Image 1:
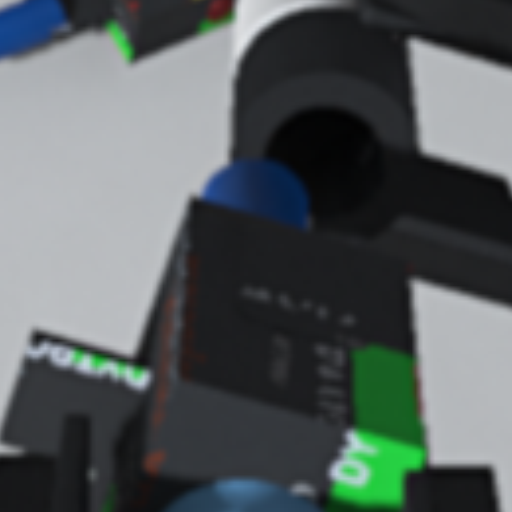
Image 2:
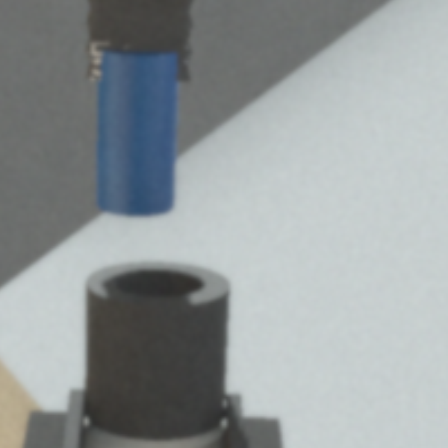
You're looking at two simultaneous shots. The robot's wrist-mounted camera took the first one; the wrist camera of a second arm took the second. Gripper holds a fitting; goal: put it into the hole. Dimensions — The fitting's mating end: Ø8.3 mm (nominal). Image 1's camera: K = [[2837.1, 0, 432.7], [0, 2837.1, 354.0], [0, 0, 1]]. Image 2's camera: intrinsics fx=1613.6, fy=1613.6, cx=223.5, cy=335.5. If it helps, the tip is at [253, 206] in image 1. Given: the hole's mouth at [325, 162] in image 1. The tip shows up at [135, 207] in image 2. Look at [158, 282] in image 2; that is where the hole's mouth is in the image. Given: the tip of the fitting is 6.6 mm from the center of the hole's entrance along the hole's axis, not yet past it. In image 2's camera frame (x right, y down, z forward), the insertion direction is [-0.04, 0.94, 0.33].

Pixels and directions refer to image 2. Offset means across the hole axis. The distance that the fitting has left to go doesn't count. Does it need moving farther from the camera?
No.
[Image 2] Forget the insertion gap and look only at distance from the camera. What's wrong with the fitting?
Too far from the camera.
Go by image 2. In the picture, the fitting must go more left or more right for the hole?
More right
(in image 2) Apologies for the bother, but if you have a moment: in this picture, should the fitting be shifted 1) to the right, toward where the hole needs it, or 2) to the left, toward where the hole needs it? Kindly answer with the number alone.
1
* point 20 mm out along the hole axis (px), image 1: [328, 276]
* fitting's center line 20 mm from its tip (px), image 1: [249, 327]
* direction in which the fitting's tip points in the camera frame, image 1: [-0.04, -0.46, 0.88]
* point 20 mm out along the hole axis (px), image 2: [163, 90]
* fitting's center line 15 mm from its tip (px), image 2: [138, 64]
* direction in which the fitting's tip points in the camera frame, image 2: [-0.04, 0.94, 0.33]
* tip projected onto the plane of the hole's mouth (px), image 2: [134, 267]
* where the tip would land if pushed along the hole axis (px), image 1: [254, 171]
